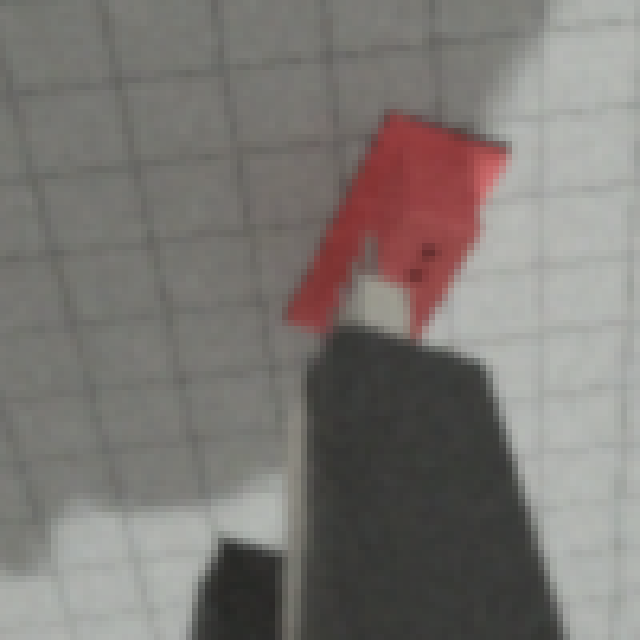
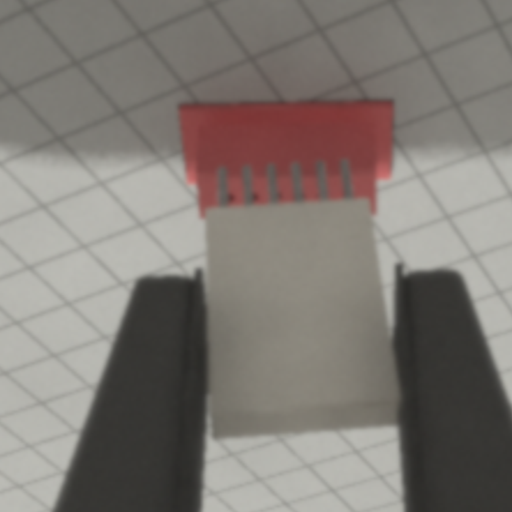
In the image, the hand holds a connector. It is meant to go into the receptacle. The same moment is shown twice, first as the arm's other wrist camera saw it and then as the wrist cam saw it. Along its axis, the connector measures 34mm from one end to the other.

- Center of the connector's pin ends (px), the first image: (340, 300)
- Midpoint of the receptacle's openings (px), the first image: (396, 309)
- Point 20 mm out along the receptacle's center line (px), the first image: (405, 489)
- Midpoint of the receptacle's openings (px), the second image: (287, 197)
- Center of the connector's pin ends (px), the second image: (283, 166)
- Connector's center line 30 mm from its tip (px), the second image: (303, 386)
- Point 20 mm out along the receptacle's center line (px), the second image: (286, 336)
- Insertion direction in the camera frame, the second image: [-0.02, -0.69, 0.73]
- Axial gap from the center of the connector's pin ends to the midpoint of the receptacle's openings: 1 mm
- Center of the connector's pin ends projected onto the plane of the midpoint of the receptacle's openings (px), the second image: (283, 162)
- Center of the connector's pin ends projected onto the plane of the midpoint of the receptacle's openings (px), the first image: (340, 295)

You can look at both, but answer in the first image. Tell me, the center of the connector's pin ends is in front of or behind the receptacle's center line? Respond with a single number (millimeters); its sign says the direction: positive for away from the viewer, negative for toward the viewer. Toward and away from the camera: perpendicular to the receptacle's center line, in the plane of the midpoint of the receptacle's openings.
-2

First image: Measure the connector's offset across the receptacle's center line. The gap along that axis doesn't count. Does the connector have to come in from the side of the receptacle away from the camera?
No

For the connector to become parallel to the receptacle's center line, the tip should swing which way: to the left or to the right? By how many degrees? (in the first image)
Right, 1.2°

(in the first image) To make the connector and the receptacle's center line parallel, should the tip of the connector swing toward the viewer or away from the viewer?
Toward

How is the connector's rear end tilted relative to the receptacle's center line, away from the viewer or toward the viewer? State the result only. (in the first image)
Toward

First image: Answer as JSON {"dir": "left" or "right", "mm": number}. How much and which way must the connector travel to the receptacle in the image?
{"dir": "right", "mm": 4}

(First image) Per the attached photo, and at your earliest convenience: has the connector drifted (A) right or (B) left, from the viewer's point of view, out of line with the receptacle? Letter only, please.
B

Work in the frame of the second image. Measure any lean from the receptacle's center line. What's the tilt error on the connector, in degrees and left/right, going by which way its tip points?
3.6° left

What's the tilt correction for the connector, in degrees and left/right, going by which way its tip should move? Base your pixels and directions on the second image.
3.6° right
